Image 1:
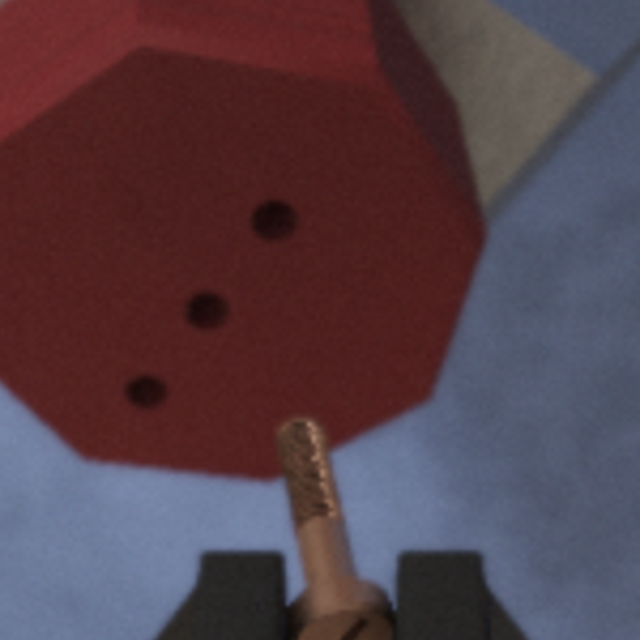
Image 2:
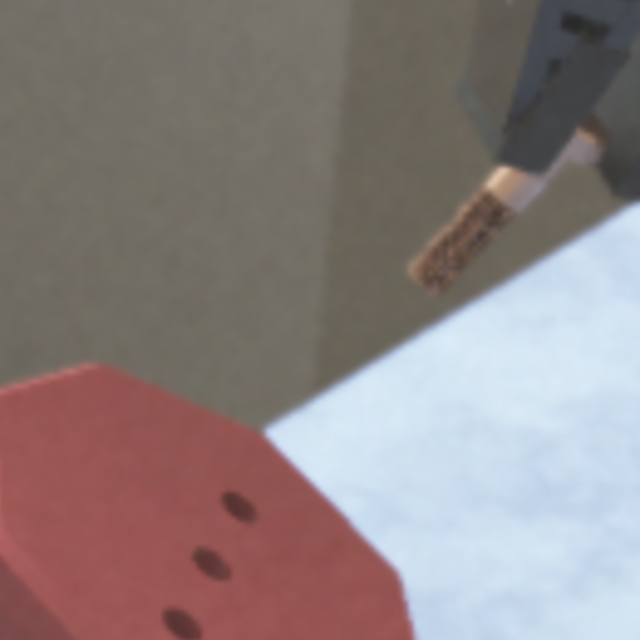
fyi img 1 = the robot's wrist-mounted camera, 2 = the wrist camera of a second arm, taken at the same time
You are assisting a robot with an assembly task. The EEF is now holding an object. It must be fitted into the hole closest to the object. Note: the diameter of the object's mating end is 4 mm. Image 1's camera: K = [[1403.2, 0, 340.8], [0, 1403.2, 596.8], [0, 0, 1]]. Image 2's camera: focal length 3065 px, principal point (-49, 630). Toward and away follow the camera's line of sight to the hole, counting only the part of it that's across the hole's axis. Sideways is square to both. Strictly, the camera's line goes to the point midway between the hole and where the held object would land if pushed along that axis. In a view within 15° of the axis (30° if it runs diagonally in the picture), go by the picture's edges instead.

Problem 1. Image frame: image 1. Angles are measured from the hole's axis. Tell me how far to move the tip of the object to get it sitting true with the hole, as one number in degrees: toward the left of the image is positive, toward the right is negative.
-5.6°
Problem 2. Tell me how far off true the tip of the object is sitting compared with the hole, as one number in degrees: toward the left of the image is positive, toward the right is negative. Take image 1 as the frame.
5.6°
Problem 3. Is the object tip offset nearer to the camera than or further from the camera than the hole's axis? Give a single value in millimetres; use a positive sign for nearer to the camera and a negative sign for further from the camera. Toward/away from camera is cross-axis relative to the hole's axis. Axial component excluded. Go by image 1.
0.4
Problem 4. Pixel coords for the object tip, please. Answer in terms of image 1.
(300, 436)
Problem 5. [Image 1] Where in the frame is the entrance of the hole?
(274, 221)
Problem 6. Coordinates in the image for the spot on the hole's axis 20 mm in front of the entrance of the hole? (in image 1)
(283, 356)
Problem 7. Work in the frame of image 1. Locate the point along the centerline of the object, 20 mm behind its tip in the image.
(342, 629)
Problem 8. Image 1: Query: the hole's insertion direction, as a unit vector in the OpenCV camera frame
[-0.07, -0.74, 0.67]
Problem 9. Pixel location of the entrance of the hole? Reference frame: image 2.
(239, 507)
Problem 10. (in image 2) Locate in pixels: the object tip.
(425, 279)
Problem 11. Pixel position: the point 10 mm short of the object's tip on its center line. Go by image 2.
(497, 203)
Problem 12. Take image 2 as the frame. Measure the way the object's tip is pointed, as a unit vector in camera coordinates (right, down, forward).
[-0.57, 0.64, 0.52]
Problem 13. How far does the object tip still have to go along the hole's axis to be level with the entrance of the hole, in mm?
30.6 mm
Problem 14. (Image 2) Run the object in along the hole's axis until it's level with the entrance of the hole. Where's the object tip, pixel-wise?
(245, 506)
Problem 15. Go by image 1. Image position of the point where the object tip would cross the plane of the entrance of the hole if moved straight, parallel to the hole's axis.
(284, 217)
